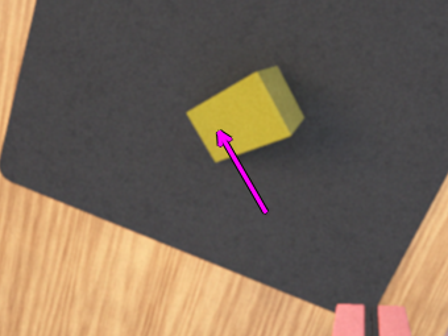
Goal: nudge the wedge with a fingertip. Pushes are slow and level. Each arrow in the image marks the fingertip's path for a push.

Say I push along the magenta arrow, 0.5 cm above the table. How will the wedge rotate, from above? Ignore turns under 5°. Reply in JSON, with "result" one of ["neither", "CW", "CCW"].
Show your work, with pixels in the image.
The push goes from (265, 211) to (219, 132).
In the image, it goes mostly up.
The center of mass is at (252, 112). Projected to the push's height, it's at (257, 109).
The push's line passes left of the center of mass.
Pushing up, left of the center of mass, turns it clockwise.
Answer: {"result": "CW"}
